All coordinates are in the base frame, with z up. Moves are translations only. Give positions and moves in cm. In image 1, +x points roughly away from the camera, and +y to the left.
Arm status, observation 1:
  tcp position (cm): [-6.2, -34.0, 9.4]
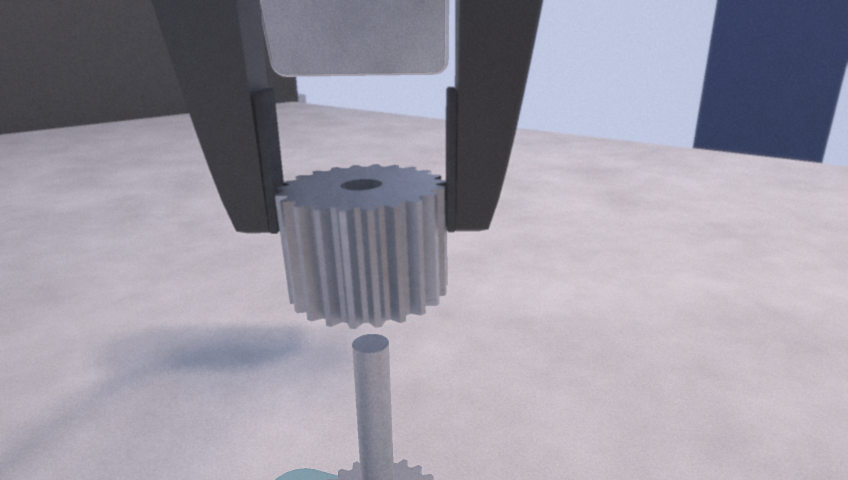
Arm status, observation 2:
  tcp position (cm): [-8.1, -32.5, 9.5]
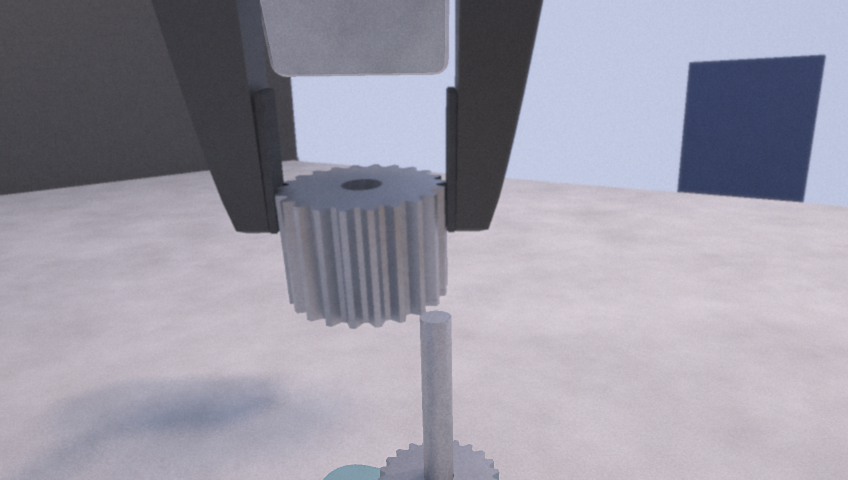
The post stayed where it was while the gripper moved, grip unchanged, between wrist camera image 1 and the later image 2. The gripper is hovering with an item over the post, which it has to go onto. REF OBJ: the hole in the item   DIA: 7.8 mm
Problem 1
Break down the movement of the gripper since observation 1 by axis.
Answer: [-1.9, 1.5, 0.1]
